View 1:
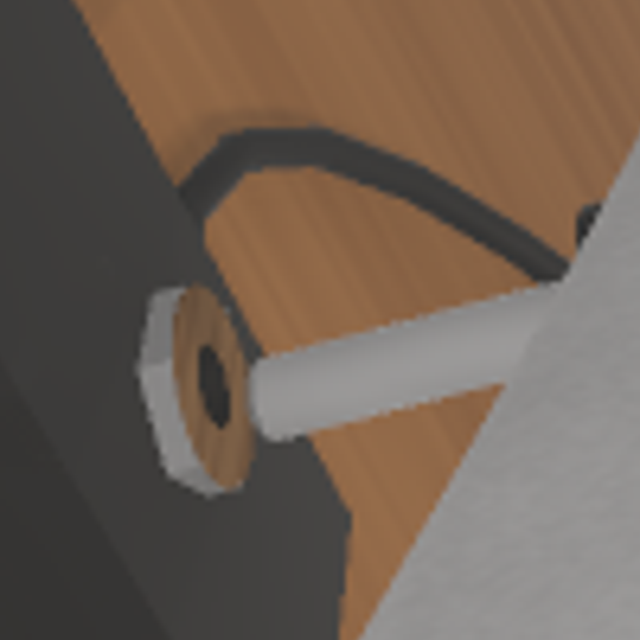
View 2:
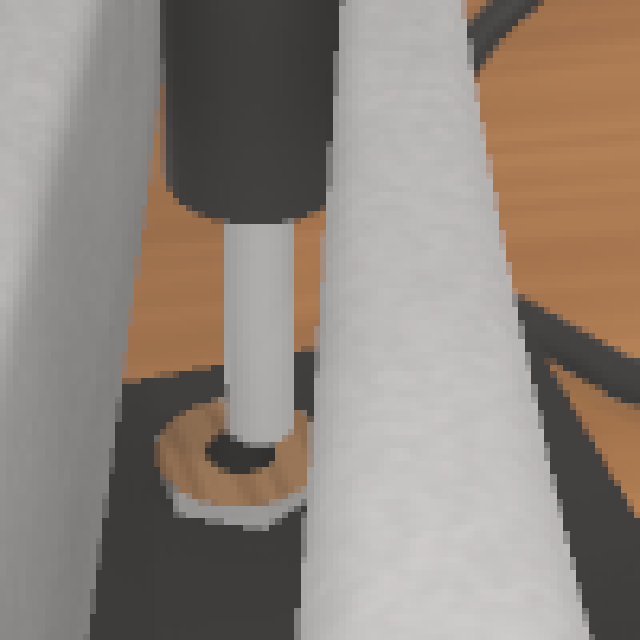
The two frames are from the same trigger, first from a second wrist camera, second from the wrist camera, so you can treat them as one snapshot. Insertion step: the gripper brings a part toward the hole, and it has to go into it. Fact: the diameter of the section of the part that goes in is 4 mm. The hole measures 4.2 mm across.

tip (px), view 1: [256, 403]
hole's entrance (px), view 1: [213, 386]
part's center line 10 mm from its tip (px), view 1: [451, 352]
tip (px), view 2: [260, 430]
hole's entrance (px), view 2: [241, 450]
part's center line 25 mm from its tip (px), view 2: [257, 63]
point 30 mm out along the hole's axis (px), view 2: [235, 9]
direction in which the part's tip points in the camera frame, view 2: [-0.02, 0.90, 0.44]
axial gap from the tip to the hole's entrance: 1.9 mm
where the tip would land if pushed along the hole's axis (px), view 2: [260, 457]
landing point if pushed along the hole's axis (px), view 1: [218, 413]
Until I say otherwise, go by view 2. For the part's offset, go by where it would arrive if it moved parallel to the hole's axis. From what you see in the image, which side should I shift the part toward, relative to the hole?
The left
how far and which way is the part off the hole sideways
1.2 mm right
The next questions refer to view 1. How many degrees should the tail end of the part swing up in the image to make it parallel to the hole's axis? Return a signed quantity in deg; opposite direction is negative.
0.0
